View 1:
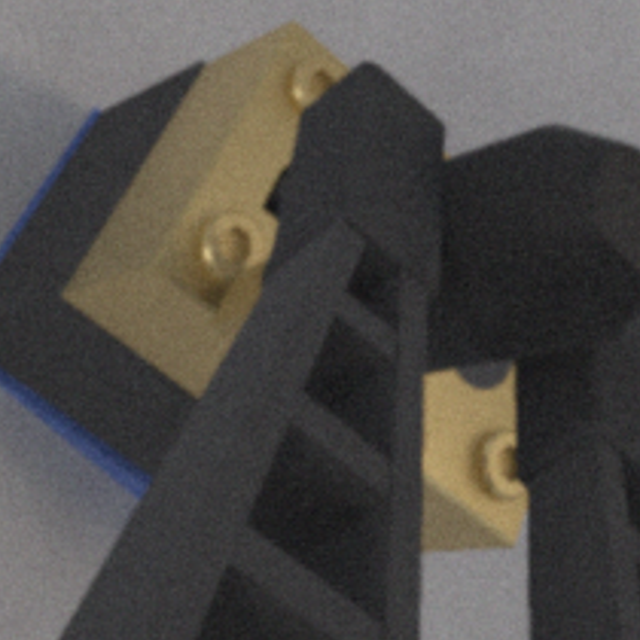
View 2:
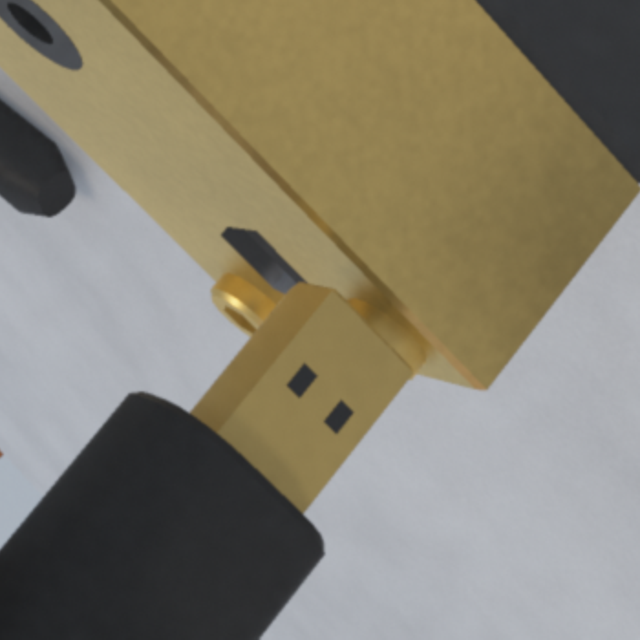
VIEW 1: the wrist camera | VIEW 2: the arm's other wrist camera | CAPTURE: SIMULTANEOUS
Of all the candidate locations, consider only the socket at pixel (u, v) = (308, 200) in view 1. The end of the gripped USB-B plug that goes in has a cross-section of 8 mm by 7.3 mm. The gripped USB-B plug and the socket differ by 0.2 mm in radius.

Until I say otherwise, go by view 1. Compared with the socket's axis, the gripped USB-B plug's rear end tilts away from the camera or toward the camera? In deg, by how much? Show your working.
Tip at [259, 315]
30 mm back along its center line: [467, 260]
If it were straight, that would be at [467, 260]
The difference has a component of 0.2 px toward the camera
At about 9.85 px/mm, that's 0.2 / 9.85 = 0.0 mm
Its rear end leans asin(0.0 / 30) = 0° that way
Answer: 0 degrees

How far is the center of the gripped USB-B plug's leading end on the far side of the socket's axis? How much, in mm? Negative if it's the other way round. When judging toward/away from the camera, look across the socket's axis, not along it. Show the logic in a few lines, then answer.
View 1: tip at [259, 315], socket at [308, 200]
View 2: tip at [346, 321], socket at [270, 266]
Let g be the gap along the axis, d the offset away from view 1's camera, and s the offset downward in view 1
s ≈ 8.8 mm
In view 1 it looks -7.3 mm out along the axis: 0.58 g + 0.81 d - 0.04 s = -7.3
In view 2 it looks -0.3 mm out along the axis: 0.97 g + 0.1 d - 0.23 s = -0.3
Solving: g = 2.9 mm, d = -10.6 mm
Answer: -10.6
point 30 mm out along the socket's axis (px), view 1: [505, 131]
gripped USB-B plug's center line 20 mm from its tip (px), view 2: [150, 566]
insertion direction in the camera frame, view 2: [0.64, -0.73, 0.22]
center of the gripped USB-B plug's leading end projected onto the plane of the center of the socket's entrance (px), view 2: [373, 288]
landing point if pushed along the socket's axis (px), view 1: [242, 320]
